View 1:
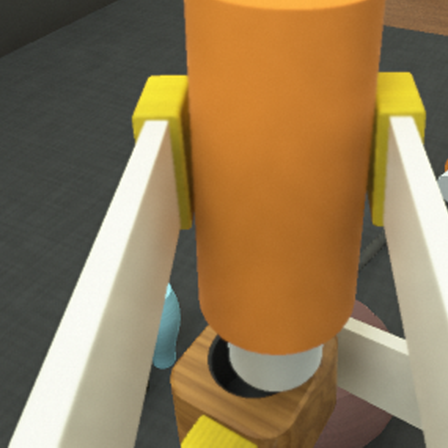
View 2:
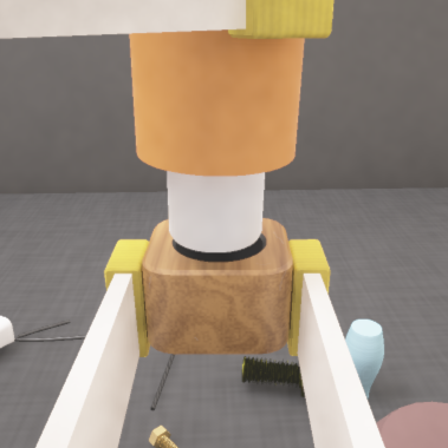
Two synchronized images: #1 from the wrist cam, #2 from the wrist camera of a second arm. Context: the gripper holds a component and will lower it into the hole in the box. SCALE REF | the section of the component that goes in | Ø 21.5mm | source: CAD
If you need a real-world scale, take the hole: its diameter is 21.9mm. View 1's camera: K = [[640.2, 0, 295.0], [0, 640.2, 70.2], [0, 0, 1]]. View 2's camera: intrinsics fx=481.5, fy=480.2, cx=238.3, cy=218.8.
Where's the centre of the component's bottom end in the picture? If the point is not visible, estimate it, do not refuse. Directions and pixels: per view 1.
(275, 351)

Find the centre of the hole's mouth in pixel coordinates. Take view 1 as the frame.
(256, 354)

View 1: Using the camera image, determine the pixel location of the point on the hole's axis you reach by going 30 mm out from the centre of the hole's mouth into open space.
(251, 259)

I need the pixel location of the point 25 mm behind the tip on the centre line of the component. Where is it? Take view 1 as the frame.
(277, 271)

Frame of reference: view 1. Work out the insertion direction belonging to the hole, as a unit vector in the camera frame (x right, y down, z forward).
[0.01, 0.89, 0.45]

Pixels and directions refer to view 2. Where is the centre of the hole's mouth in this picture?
(219, 240)

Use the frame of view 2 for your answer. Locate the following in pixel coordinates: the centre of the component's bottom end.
(215, 231)

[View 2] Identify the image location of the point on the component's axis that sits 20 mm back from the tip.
(216, 149)

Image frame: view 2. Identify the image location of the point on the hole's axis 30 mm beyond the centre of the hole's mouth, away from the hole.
(218, 120)

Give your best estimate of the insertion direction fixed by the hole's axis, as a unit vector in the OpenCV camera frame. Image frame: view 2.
[-0.01, 0.92, 0.38]

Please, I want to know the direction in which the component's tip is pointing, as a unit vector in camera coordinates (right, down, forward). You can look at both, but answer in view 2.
[-0.03, 0.91, 0.42]

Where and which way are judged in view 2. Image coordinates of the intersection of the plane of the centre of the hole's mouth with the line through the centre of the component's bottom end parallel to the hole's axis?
(215, 251)

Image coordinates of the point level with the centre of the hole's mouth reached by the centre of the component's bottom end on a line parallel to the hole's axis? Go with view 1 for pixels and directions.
(276, 366)

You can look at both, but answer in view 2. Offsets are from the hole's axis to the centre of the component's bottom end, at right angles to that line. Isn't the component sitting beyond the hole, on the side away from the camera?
No

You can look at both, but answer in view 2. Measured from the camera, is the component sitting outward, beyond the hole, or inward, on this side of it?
Inward

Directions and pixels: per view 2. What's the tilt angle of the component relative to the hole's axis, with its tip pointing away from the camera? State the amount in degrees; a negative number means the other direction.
2

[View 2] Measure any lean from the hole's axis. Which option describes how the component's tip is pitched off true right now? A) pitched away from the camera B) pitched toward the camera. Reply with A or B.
A

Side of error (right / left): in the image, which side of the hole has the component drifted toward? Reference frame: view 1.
Right

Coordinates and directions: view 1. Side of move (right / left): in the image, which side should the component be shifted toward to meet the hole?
Left
